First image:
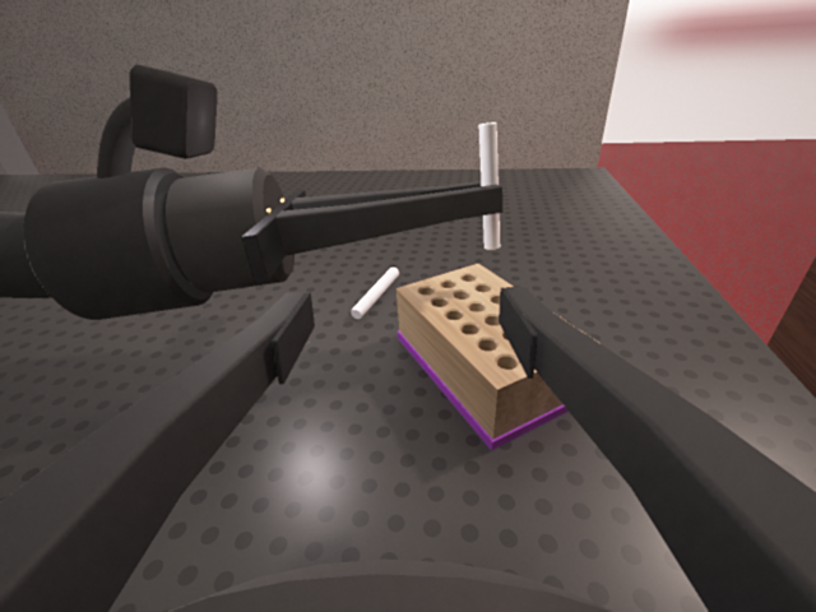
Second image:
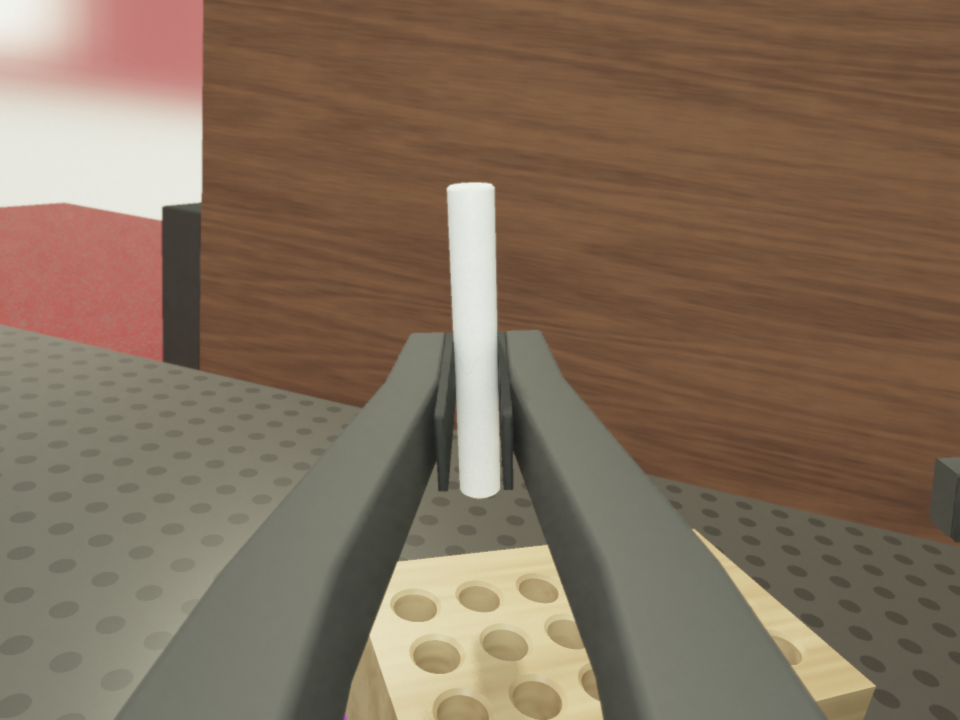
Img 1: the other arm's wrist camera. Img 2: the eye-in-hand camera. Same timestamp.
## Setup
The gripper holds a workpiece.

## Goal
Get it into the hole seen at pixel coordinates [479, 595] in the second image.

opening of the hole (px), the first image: (482, 287)
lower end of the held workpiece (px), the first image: (492, 247)
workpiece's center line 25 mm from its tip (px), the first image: (490, 205)
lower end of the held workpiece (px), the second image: (480, 488)
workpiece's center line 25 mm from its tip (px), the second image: (477, 387)
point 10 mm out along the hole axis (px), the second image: (485, 558)
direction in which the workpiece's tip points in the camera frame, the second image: [0.03, 0.93, 0.36]
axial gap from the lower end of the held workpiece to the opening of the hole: 24.6 mm
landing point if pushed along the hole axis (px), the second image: (466, 580)
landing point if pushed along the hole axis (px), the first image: (489, 284)

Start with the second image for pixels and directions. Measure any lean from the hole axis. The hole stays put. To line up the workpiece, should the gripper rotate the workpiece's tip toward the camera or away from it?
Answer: Rotate the tip 3.8° toward the camera.

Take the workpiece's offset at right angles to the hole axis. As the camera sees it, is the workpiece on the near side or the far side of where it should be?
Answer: the far side

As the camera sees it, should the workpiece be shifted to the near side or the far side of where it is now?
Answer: the near side

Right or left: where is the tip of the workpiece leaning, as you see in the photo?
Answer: right

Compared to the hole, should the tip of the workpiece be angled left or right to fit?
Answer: Left.

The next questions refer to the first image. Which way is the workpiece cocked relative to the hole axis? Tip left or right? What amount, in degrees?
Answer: 5.5° right
